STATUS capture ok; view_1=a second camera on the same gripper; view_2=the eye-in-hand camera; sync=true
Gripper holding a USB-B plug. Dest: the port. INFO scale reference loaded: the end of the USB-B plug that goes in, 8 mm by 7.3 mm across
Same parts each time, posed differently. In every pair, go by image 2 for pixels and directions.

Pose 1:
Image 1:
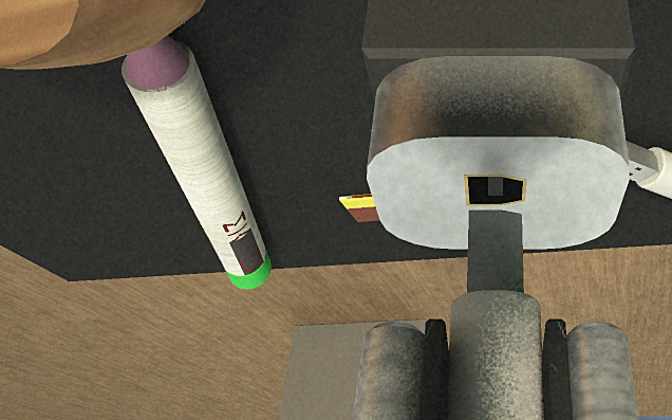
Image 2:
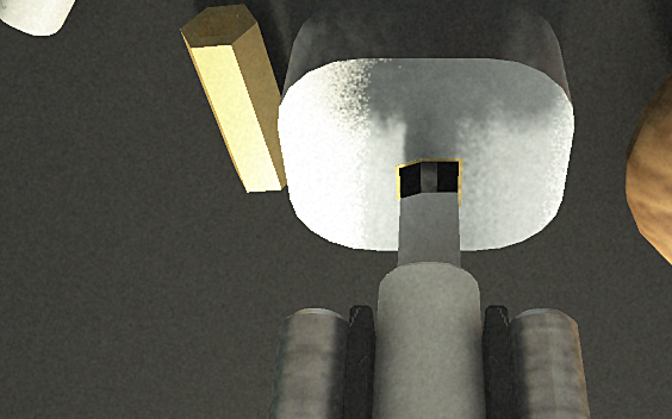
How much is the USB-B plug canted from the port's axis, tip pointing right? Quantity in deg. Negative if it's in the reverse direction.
0
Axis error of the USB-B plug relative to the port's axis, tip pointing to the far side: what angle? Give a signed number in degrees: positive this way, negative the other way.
0

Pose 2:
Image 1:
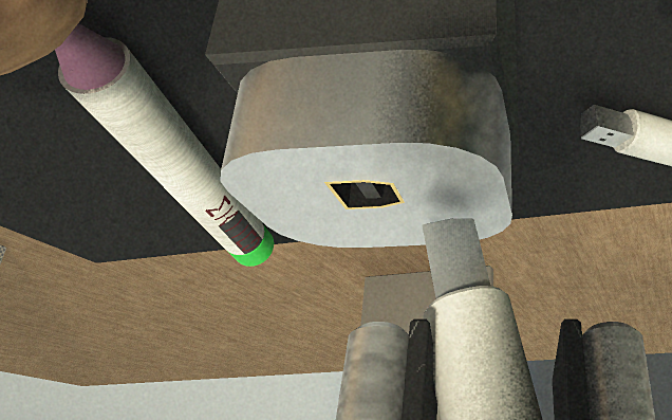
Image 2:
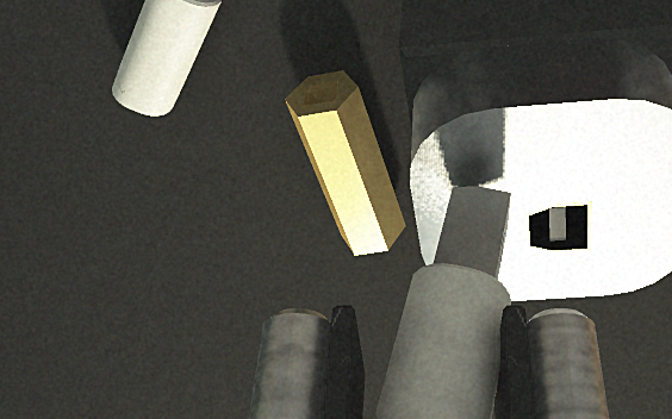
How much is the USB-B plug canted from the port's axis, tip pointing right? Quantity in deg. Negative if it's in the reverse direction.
15
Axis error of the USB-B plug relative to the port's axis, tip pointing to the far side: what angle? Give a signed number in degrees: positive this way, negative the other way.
-10

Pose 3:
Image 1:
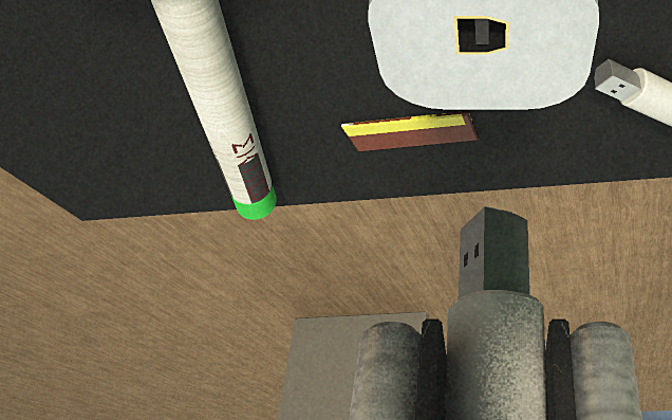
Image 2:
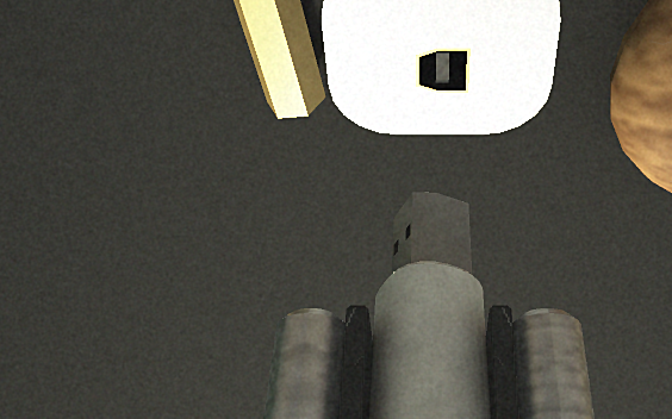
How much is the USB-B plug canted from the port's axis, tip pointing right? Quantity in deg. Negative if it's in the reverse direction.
0
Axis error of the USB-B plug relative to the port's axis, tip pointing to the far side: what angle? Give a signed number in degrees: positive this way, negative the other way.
0
